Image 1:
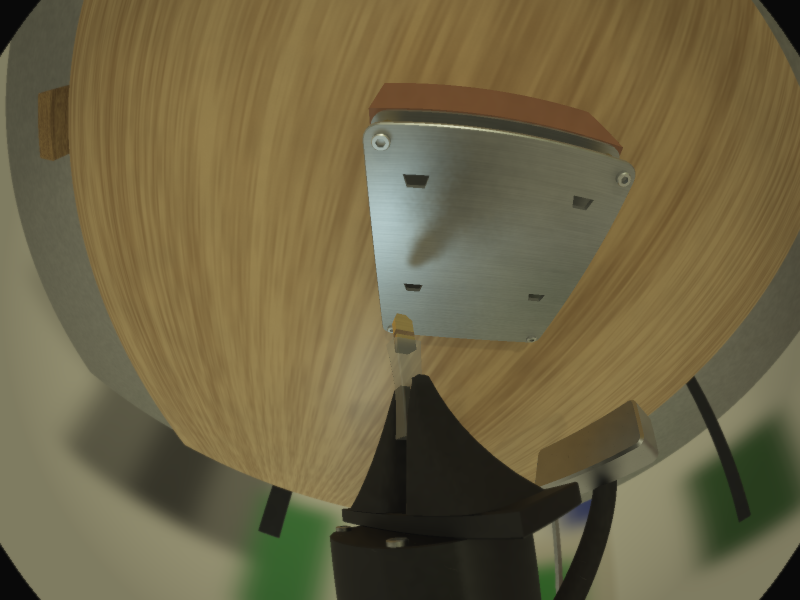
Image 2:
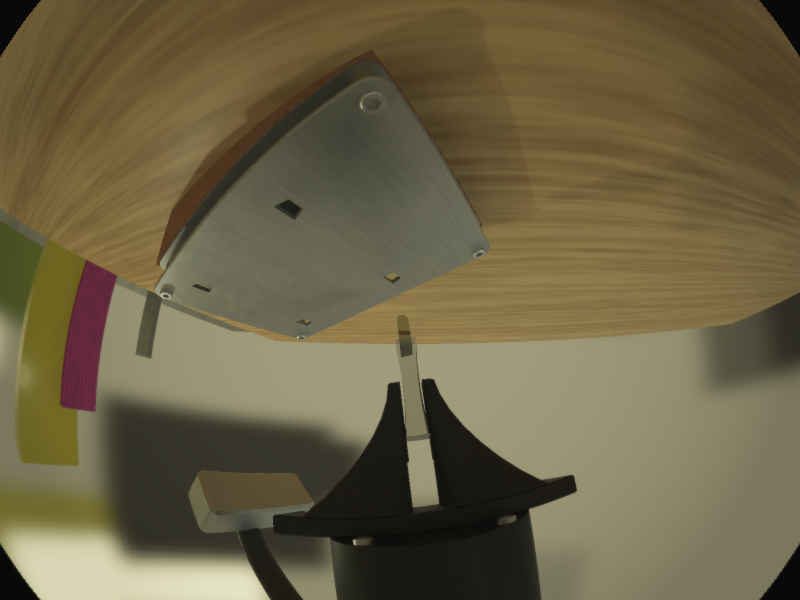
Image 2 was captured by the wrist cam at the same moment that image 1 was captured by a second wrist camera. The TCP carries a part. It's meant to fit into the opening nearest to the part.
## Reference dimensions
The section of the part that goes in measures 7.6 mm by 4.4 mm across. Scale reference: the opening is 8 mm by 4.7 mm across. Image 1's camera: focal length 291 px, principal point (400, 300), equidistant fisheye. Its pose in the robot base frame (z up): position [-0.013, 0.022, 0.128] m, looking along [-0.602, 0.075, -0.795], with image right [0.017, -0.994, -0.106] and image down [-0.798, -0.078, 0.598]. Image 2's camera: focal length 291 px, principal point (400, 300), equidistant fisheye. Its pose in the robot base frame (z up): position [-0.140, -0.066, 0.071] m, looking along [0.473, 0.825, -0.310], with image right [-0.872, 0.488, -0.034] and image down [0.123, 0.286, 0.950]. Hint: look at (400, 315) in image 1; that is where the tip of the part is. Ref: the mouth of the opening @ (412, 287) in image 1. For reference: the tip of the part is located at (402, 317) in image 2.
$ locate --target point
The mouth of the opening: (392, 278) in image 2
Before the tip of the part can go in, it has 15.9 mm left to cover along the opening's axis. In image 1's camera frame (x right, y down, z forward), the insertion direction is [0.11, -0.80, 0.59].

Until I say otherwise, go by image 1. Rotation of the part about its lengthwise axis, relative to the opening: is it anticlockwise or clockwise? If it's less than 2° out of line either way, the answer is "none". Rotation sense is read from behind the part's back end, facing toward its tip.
Clockwise
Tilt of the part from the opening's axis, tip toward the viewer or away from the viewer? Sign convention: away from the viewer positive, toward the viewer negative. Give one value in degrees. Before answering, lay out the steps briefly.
If it were straight, the part would be seen about 57° from end-on
It's seen about 57° from end-on
Its back end leans 57 - 57 = 0°
Final answer: 0
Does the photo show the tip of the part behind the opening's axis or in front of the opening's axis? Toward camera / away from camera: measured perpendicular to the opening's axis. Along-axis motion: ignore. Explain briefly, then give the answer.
Image 1: tip at (400, 315), opening at (412, 287)
Image 2: tip at (402, 317), opening at (392, 278)
Let g be the gap along the axis, d the offset away from image 1's camera, and s the offset to the right in image 1
s ≈ -3.9 mm
In image 1 it looks 11.3 mm out along the axis: 0.78 g + 0.63 d + 0.01 s = 11.3
In image 2 it looks 0.0 mm across the axis (right is positive): 0.94 d - 0.35 s = 0.0
Solving: g = 15.7 mm, d = -1.5 mm
Final answer: In front
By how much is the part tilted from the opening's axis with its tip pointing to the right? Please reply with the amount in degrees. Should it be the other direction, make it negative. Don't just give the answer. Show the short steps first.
Tip at (400, 315)
30 mm back along its center line: (409, 388)
If it were straight, that would be at (390, 388)
The difference has a component of 18.7 px to the right
At about 2.95 px/mm, that's 18.7 / 2.95 = 6.3 mm
Its back end leans asin(6.3 / 30) = 12° that way, so its tip points to the left
Final answer: -12
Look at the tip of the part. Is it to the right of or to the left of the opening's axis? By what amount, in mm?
3.9 mm left
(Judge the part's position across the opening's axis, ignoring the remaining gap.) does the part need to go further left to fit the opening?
no
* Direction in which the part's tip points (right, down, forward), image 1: [-0.11, -0.80, 0.60]
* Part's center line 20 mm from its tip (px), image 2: (408, 363)
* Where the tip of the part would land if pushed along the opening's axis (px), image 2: (393, 282)
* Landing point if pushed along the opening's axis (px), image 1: (404, 284)
